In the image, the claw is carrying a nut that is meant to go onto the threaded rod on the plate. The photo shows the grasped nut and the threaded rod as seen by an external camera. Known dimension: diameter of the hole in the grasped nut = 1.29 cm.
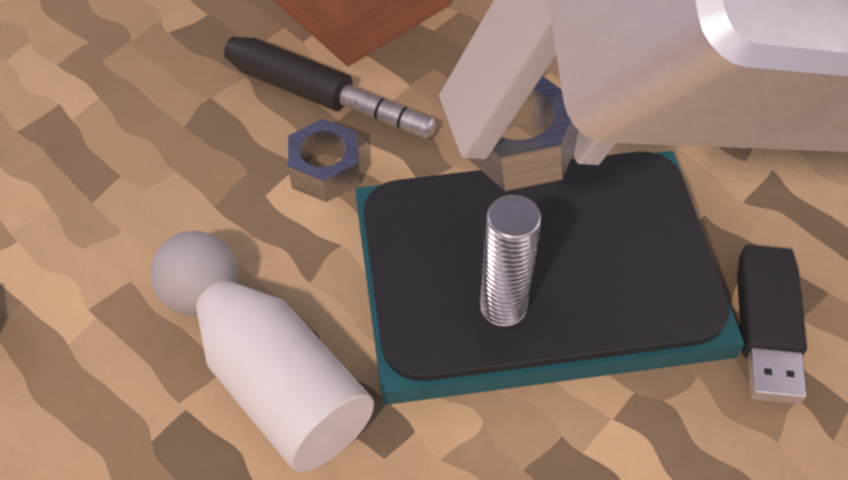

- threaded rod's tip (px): x=514, y=215
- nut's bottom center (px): x=523, y=149
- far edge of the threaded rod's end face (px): x=516, y=194
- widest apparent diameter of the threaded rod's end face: 53 px
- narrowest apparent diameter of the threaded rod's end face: 43 px
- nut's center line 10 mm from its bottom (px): x=520, y=114
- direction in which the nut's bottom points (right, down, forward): [0.14, 0.58, 0.80]
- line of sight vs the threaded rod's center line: 36°
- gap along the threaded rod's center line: 23 mm
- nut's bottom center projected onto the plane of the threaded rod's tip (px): x=515, y=215
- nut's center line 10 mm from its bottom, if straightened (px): x=527, y=115
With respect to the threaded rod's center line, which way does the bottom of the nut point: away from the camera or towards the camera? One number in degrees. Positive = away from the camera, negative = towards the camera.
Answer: 0
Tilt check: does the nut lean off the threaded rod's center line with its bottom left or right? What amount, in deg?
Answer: 8° right
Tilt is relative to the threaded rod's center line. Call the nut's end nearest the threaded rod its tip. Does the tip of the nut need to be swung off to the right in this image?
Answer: No.
